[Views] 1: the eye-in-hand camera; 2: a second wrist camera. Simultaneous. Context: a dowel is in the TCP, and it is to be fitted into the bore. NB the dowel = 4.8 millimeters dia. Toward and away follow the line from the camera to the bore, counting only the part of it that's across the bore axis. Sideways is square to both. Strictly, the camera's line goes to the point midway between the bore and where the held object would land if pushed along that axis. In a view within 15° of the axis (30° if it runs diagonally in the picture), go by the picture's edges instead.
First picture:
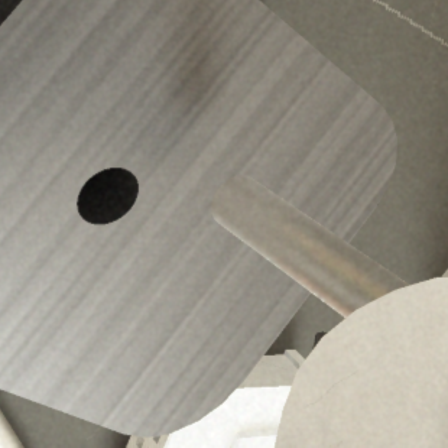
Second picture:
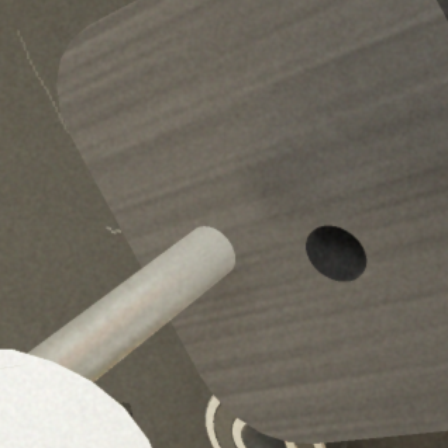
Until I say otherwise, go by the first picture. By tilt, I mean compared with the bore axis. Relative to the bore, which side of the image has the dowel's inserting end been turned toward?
Left
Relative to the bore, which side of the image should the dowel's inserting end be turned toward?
Right
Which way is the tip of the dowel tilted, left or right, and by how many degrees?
Left, 5 degrees
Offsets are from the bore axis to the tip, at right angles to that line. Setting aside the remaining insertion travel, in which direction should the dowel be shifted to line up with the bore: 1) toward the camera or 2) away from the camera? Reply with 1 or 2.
1
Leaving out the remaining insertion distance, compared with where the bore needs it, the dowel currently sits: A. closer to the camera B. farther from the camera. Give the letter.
B
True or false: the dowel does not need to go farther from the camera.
True
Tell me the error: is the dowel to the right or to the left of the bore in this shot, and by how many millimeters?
To the right, 7 millimeters
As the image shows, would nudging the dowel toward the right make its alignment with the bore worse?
Yes
